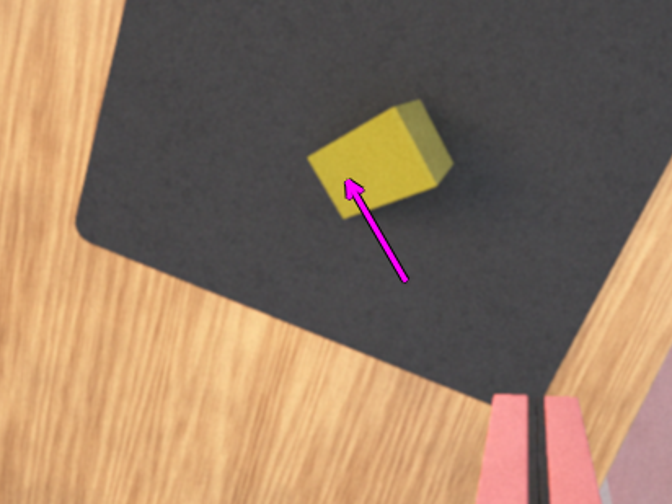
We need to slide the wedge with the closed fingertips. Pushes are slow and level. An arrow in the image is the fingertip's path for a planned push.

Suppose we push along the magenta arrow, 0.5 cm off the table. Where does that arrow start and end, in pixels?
From [405, 279] to [348, 182]

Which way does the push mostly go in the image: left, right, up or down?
up

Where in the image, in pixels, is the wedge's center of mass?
[388, 157]

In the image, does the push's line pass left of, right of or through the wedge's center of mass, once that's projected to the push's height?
Left of it

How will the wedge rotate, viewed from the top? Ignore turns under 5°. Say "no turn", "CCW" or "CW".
CW
